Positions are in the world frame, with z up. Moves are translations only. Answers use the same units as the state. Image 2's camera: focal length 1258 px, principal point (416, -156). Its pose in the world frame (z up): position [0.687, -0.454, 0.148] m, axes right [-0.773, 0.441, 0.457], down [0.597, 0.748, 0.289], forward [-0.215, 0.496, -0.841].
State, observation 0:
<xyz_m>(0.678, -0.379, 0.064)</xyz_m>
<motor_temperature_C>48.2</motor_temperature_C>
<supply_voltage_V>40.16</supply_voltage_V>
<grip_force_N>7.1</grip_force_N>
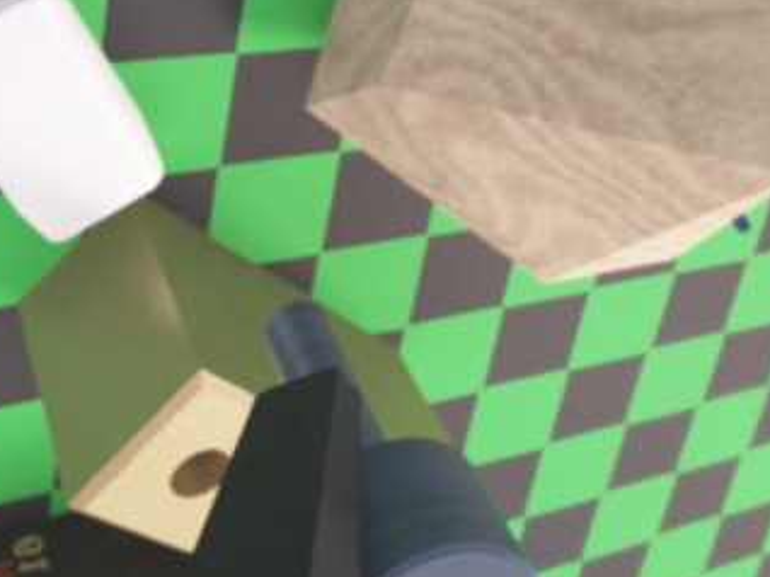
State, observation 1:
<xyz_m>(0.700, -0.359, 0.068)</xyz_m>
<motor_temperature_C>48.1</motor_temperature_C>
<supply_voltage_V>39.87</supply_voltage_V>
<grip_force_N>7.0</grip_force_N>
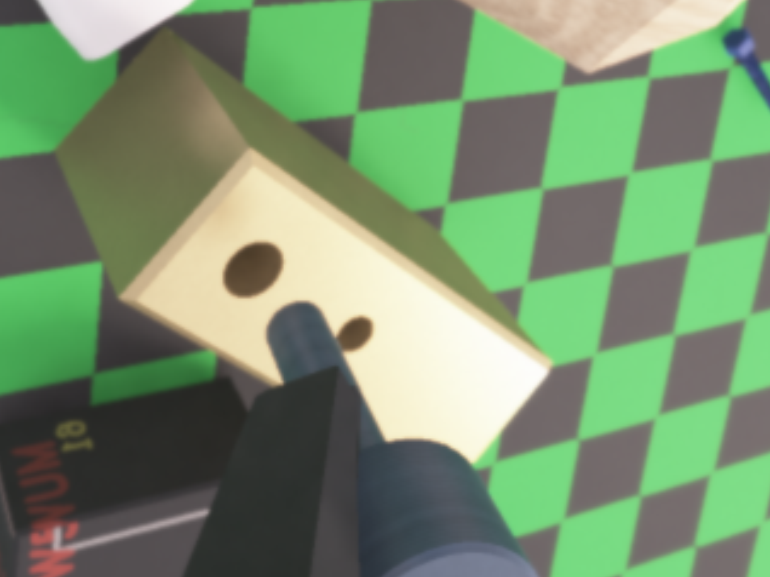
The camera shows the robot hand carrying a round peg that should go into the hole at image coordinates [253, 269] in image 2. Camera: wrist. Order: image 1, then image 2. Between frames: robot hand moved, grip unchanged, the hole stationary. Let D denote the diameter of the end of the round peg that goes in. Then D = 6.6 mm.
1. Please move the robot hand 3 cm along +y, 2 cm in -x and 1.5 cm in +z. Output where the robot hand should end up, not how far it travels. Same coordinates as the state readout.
(0.680, -0.329, 0.083)

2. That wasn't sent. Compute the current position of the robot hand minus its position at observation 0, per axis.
(0.022, 0.020, 0.004)

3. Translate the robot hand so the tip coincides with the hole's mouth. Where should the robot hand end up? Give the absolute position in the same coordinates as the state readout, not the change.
(0.701, -0.359, 0.057)
